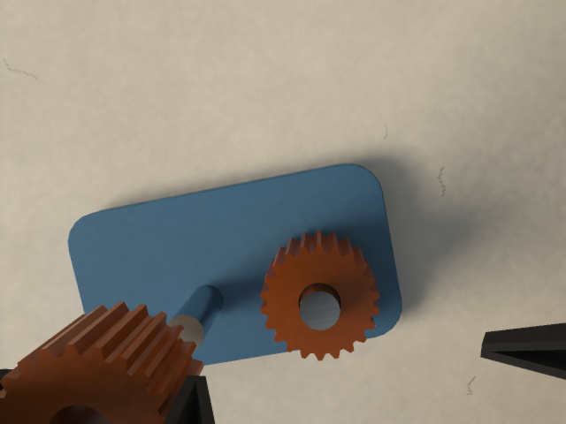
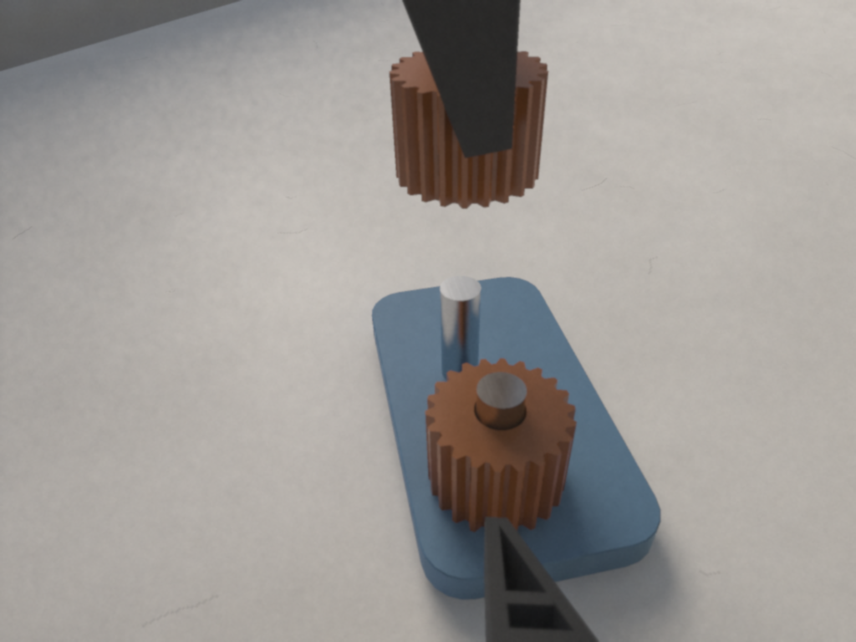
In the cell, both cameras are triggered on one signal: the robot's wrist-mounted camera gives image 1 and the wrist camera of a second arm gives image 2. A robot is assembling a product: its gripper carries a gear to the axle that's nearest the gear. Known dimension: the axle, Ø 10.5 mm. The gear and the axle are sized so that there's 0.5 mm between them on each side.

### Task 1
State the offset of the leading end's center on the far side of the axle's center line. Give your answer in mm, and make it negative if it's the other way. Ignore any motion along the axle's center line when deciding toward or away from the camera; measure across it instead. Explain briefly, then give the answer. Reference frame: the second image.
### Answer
The second image: leading end at x=467, y=172, axle at x=460, y=287
The first image: leading end at x=128, y=376, axle at x=184, y=333
Let g be the gap along the axis, d the offset away from the second image's camera, and s the offset to the right in the second image
s ≈ 1.3 mm
In the second image it looks 26.4 mm out along the axis: 0.8 g + 0.6 d = 26.4
In the first image it looks -4.6 mm across the axis (right is positive): -0.86 d - 0.52 s = -4.6
Solving: g = 29.6 mm, d = 4.6 mm
Answer: +4.6

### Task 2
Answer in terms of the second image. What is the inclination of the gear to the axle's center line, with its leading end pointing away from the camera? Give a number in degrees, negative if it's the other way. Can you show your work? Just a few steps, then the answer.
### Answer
Leading end at x=467, y=172
10 mm back along its center line: x=467, y=130
If it were straight, that would be at x=467, y=130
The difference has a component of 0.0 px farther from the camera
At about 1.88 px/mm, that's 0.0 / 1.88 = 0.0 mm
Its rear end leans asin(0.0 / 10) = 0° that way
Answer: 0
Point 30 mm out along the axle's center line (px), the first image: x=149, y=384
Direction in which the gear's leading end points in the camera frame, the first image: [0.06, -0.13, 0.99]
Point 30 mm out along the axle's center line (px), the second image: x=461, y=181
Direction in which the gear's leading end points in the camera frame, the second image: [0.03, 0.76, 0.64]
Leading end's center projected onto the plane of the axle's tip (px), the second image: x=465, y=277
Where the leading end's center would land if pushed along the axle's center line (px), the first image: x=167, y=327
